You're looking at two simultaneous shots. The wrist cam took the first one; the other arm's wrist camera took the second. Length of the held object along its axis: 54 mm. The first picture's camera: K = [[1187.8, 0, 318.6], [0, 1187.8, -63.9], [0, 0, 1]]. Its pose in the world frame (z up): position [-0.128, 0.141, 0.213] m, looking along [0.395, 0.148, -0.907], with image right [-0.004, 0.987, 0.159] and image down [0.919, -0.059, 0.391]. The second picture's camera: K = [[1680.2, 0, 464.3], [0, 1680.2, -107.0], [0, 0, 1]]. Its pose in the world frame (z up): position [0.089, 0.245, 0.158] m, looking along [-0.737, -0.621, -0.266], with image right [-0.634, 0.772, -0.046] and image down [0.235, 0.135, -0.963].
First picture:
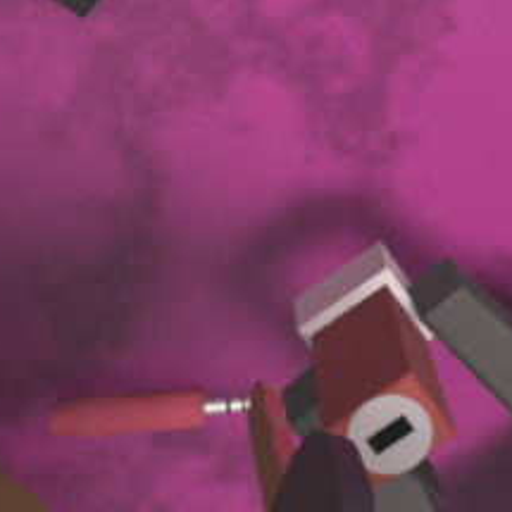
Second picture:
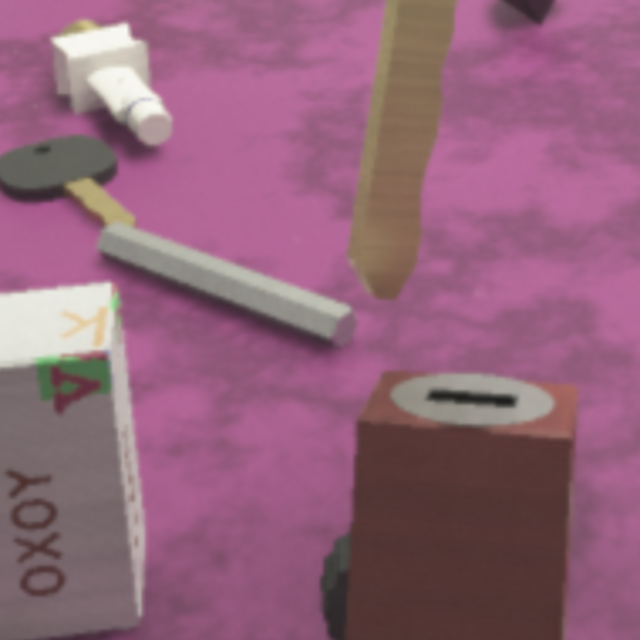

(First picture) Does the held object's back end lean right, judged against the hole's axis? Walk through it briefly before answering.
Leading end at (261, 389)
20 mm back along its center line: (278, 464)
If it were straight, that would be at (264, 474)
The difference has a component of 15.5 px right
At about 8.17 px/mm, that's 15.5 / 8.17 = 1.9 mm
Its back end leans asin(1.9 / 20) = 5° that way, so its leading end points left
Answer: yes

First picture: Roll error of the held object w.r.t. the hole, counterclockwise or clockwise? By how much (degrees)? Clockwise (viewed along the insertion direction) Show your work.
Across its leading end, its midline runs from (252, 387) to (270, 392)
Matched to the hole, that would run from (256, 382) to (267, 396)
So it's rolled about 32° counterclockwise
Answer: 32° counterclockwise

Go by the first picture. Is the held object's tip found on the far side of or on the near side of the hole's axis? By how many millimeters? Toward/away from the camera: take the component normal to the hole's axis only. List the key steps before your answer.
The first picture: leading end at (261, 389), hole at (390, 434)
The second picture: leading end at (380, 294), hole at (472, 398)
Let g be the gap along the axis, d the offset away from the first picture's camera, and s the offset to the right in the first picture
s ≈ -17.2 mm
In the first picture it looks -9.4 mm out along the axis: 0.53 g + 0.85 d + 0.07 s = -9.4
In the second picture it looks 8.2 mm out along the axis: 0.96 g - 0.25 d - 0.16 s = 8.2
Solving: g = 2.7 mm, d = -11.3 mm
Answer: 11.3 mm to the near side

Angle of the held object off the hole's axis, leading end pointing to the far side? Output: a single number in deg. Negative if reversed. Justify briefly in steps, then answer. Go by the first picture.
Leading end at (261, 389)
20 mm back along its center line: (278, 464)
If it were straight, that would be at (264, 474)
The difference has a component of 6.9 px to the near side
At about 7.51 px/mm, that's 6.9 / 7.51 = 0.9 mm
Its back end leans asin(0.9 / 20) = 3° that way, so its leading end points to the far side
Answer: +3
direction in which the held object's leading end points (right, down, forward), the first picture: [-0.15, -0.08, 0.98]
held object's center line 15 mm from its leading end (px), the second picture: (406, 123)
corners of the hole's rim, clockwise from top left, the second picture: (430, 388), (518, 396), (515, 409), (424, 401)
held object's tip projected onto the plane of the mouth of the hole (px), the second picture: (378, 326)
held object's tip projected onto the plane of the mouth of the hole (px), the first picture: (261, 379)
